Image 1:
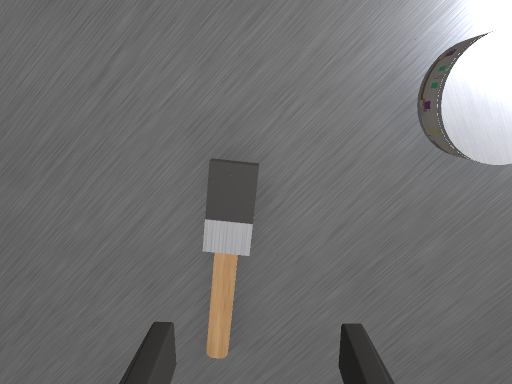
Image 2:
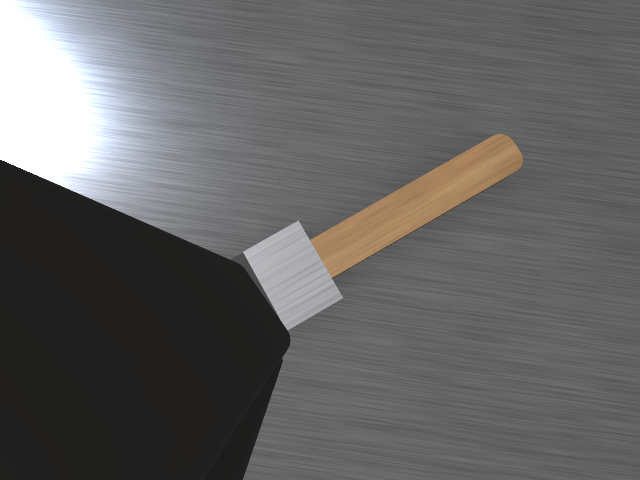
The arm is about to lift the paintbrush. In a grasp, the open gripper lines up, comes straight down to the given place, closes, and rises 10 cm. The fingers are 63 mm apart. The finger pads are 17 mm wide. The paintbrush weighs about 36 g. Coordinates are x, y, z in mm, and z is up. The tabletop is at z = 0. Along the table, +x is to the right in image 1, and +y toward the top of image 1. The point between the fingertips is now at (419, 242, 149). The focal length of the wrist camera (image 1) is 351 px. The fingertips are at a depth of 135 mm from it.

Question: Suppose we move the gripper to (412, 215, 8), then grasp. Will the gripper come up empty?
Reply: Yes

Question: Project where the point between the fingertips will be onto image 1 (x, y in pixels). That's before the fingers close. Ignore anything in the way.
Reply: (248, 255)

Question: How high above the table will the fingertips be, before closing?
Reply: 8 mm
